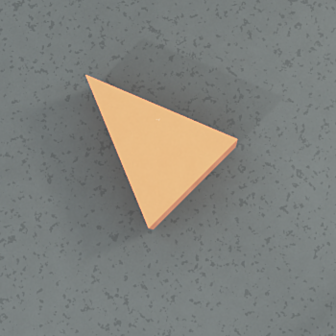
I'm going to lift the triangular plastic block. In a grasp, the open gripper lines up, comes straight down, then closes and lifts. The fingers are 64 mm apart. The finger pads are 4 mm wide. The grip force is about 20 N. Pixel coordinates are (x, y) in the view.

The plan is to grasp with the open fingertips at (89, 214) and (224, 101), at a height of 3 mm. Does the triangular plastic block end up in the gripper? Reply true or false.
true
